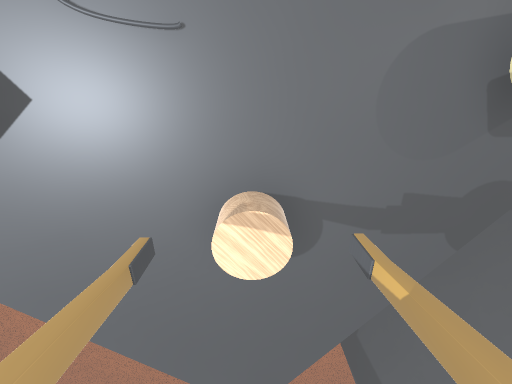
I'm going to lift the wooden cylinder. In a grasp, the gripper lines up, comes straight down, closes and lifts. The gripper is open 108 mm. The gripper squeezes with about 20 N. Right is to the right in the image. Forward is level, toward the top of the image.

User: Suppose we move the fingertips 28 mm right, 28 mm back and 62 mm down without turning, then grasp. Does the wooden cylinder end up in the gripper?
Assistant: No.

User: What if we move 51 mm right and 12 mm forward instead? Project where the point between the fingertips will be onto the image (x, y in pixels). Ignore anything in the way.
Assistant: (347, 223)

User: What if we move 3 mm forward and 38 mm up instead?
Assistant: (253, 292)
